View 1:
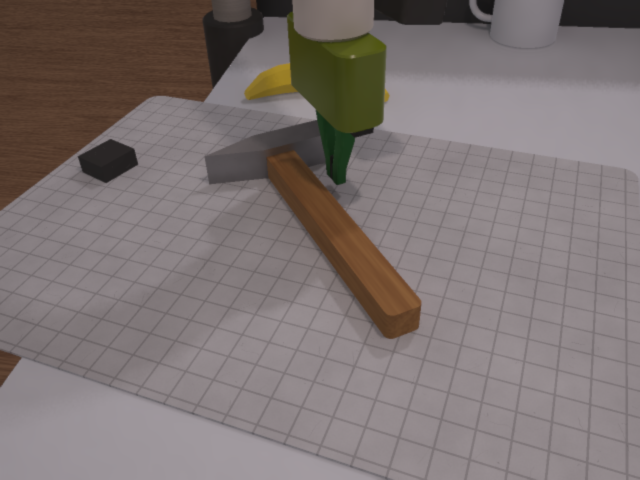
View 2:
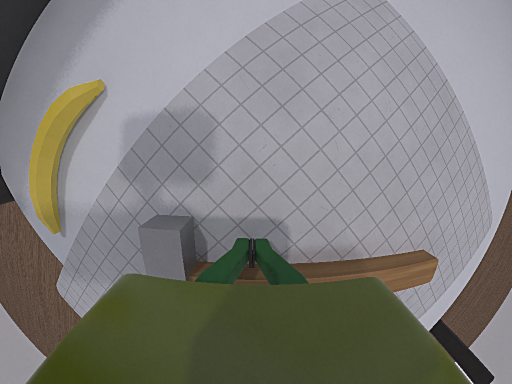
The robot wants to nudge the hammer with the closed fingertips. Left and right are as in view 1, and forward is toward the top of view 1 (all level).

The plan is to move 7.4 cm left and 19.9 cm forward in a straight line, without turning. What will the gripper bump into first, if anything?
The hammer
